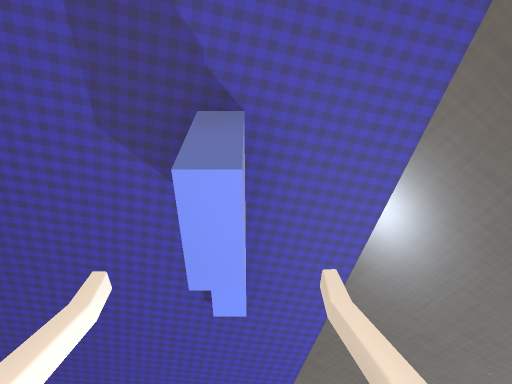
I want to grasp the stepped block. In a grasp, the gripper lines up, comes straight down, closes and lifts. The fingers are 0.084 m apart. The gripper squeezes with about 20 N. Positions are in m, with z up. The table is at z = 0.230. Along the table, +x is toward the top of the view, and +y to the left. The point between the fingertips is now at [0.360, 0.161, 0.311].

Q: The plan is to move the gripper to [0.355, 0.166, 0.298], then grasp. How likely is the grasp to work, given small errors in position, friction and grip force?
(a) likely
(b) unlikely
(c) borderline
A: c

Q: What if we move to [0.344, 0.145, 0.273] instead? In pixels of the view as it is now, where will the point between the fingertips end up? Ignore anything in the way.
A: [254, 247]

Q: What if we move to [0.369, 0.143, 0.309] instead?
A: [262, 260]

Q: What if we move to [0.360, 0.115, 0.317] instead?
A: [336, 290]
